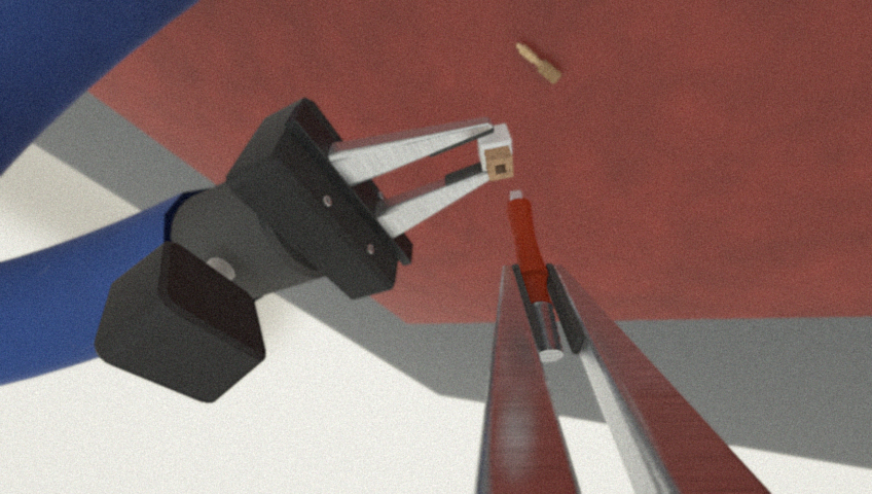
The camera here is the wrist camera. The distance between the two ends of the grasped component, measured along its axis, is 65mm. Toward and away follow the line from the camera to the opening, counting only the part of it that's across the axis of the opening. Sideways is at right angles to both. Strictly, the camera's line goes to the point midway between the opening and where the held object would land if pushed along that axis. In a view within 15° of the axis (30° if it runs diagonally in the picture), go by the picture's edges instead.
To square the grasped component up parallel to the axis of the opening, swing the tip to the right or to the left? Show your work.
Tip at (515, 194)
50 mm back along its center line: (539, 307)
If it were straight, that would be at (550, 305)
The difference has a component of 11.4 px to the left
At about 3.62 px/mm, that's 11.4 / 3.62 = 3.1 mm
Its tail end leans asin(3.1 / 50) = 4° that way, so its tip points to the right
So: left
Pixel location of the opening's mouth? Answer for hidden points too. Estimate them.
(500, 169)
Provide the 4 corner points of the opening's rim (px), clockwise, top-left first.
(494, 165), (505, 163), (506, 172), (495, 174)
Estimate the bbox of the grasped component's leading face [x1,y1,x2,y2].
[510, 189, 520, 199]
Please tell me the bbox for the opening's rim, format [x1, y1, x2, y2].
[494, 163, 506, 174]
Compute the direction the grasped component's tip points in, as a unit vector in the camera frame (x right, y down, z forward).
[0.01, -0.73, 0.68]
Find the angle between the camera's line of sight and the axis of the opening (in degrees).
37°
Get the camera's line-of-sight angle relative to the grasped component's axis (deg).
41°
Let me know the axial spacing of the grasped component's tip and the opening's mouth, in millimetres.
16.7 mm
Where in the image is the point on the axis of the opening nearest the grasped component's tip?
(508, 195)
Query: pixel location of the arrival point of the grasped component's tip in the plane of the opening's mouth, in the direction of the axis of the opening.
(507, 168)
